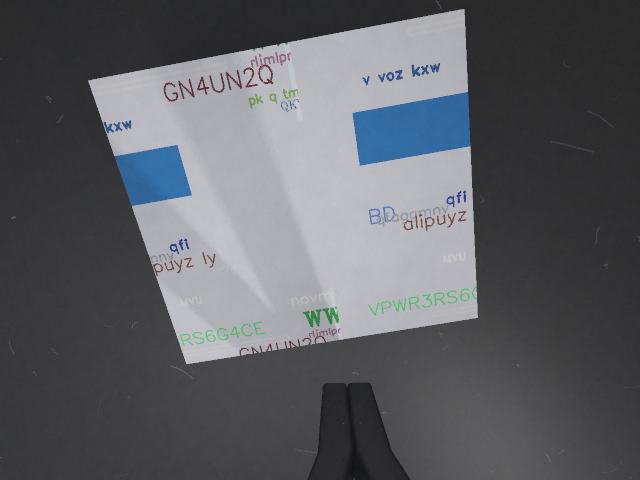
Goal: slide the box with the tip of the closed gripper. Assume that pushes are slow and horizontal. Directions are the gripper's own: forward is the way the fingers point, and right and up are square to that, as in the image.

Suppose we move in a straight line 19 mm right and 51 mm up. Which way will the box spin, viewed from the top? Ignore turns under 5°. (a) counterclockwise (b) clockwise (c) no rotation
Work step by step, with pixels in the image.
The push goes from (346, 399) to (416, 249).
In the image, it goes mostly up.
The center of mass is at (306, 192). Projected to the push's height, it's at (305, 202).
The push's line passes right of the center of mass.
Pushing up, right of the center of mass, turns it counterclockwise.
Answer: a
